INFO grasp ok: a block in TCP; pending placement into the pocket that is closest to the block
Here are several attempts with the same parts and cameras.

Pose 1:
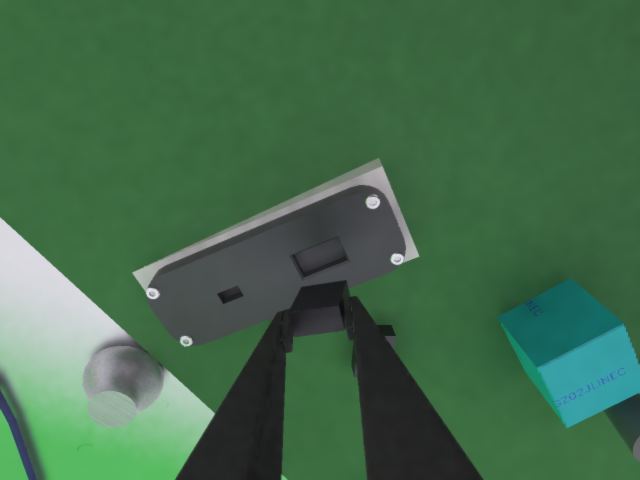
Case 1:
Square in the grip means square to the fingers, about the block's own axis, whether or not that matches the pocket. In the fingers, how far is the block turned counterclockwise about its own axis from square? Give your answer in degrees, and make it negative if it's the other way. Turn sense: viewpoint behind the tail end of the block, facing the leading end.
-1
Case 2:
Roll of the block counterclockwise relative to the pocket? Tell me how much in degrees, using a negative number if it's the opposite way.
-11
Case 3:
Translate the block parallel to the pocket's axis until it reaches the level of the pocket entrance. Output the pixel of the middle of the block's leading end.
(325, 270)

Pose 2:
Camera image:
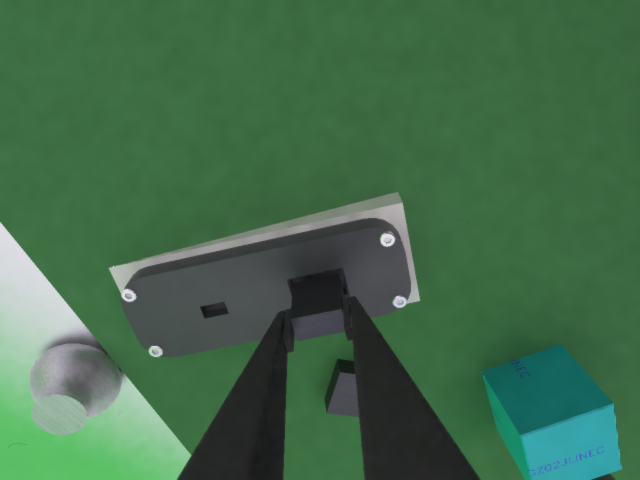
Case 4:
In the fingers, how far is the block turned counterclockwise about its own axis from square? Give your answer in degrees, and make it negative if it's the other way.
0
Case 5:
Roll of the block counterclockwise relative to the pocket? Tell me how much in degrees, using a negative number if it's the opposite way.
0
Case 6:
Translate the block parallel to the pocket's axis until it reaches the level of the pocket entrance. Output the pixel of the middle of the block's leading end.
(318, 288)
